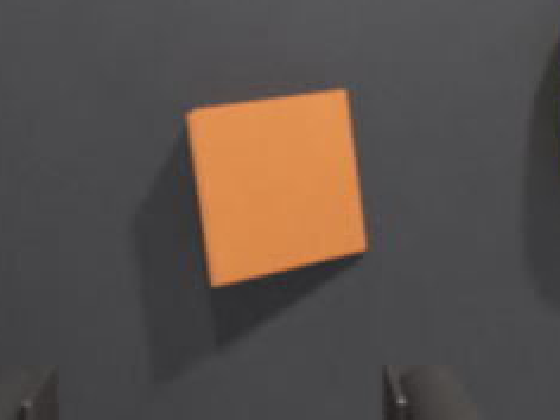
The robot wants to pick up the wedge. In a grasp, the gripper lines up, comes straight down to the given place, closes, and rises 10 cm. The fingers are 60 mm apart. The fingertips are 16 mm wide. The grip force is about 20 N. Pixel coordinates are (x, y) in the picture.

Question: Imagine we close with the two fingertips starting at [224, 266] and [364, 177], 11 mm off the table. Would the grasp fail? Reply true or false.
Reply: true
